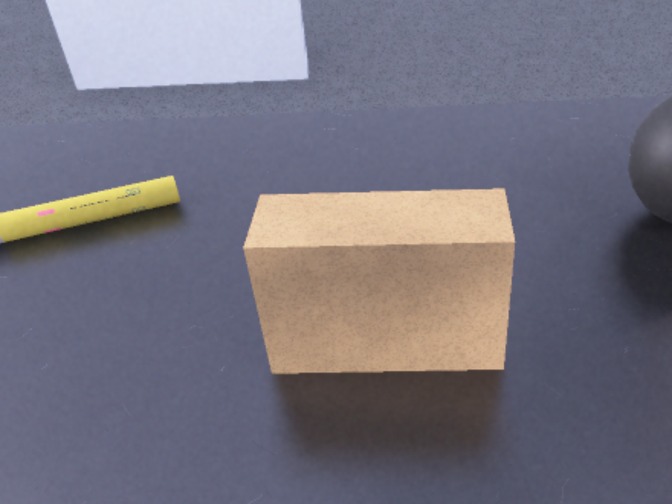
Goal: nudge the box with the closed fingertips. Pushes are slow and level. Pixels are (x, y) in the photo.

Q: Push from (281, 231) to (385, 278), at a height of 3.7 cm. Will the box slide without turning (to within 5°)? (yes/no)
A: no
